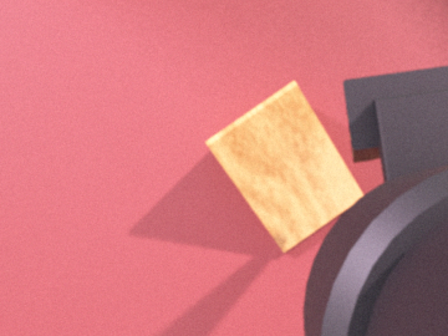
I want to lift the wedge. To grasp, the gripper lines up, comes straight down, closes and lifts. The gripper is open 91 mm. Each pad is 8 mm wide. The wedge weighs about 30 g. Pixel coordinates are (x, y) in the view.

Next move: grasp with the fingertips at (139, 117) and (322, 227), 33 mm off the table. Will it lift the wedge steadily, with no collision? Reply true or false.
false
